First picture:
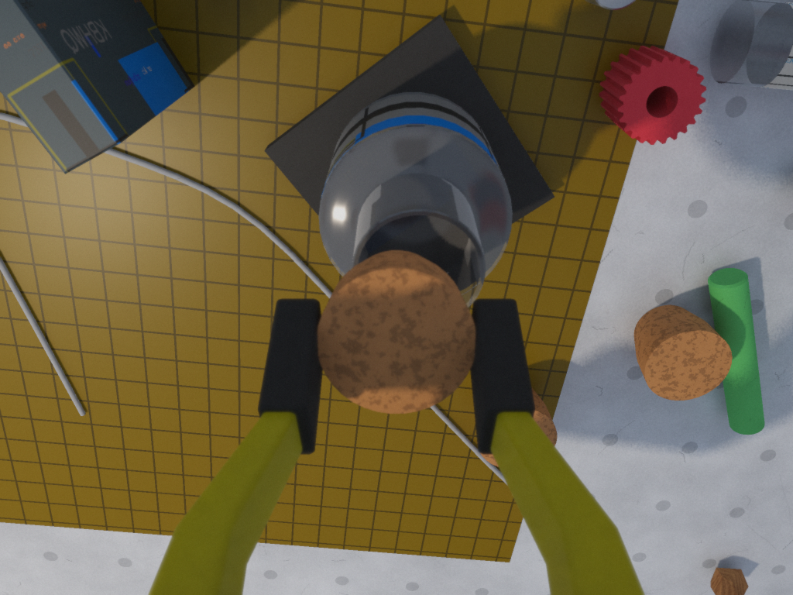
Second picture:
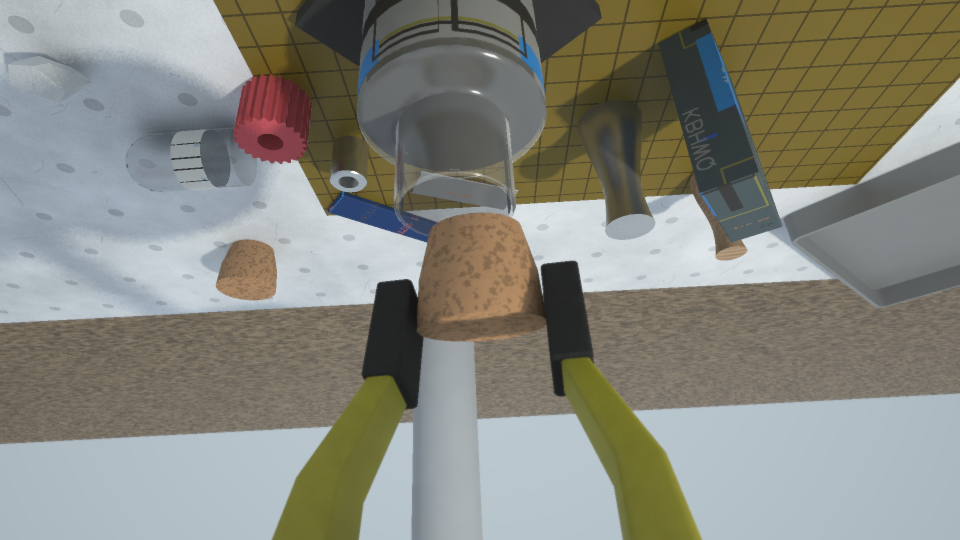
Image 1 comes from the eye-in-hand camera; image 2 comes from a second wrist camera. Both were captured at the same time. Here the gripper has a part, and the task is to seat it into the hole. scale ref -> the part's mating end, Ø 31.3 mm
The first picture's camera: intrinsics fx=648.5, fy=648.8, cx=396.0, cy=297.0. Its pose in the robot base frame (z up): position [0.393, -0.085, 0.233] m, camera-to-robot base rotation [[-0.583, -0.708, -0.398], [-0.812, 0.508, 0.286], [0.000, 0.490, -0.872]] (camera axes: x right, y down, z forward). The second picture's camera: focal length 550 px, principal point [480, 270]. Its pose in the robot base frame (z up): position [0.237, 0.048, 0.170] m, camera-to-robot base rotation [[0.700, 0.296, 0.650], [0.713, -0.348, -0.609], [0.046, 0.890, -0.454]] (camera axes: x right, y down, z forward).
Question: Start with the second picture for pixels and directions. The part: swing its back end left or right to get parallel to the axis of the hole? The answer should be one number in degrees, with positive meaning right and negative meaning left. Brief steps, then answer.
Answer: Leading end at [475, 231]
20 mm back along its center line: [480, 303]
If it were straight, that would be at [478, 299]
The difference has a component of 1.7 px right
At about 3.91 px/mm, that's 1.7 / 3.91 = 0.4 mm
Its back end leans asin(0.4 / 20) = 1° that way, so its leading end points left
Answer: -1

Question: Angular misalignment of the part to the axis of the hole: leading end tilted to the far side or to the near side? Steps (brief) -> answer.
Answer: If it were straight, the part would be seen about 59° from end-on
It's seen about 67° from end-on
Its back end leans 67 - 59 = 8° to the far side, so its leading end points to the near side
Answer: Near side

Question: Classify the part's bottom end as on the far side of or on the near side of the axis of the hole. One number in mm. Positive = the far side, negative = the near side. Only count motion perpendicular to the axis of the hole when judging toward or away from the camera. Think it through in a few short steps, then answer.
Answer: The second picture: leading end at [475, 231], hole at [455, 209]
The first picture: leading end at [396, 298], hole at [418, 272]
Let g be the gap along the axis, d the offset away from the second picture's camera, and s the offset to the right in the second picture
s ≈ 5.3 mm
In the second picture it looks 6.1 mm out along the axis: 0.84 g + 0.55 d - 0.01 s = 6.1
In the first picture it looks 6.0 mm out along the axis: 0.46 g - 0.87 d - 0.2 s = 6.0
Solving: g = 9.4 mm, d = -3.2 mm
Answer: -3.2

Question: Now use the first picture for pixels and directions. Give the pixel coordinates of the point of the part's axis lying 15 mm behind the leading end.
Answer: [396, 322]

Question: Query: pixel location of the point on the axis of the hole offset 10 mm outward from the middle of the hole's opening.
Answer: [419, 291]

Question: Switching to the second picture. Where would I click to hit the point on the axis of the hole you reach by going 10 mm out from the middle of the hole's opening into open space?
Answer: [456, 240]

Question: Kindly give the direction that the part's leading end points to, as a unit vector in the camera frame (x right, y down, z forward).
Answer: [-0.07, -0.95, 0.32]

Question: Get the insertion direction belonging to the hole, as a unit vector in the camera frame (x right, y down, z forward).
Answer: [-0.05, -0.89, 0.45]

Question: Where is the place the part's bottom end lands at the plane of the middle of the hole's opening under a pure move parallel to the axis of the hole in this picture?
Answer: [474, 202]

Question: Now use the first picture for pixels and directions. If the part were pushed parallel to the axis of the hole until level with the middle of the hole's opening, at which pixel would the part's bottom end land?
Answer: [396, 280]

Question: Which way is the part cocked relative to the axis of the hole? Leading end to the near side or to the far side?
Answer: Far side

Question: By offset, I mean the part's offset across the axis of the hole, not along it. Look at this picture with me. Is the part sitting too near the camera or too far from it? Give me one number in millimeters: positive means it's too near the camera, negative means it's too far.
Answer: -2.1 mm

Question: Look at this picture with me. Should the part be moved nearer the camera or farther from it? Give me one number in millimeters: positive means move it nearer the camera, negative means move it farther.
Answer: +2.1 mm
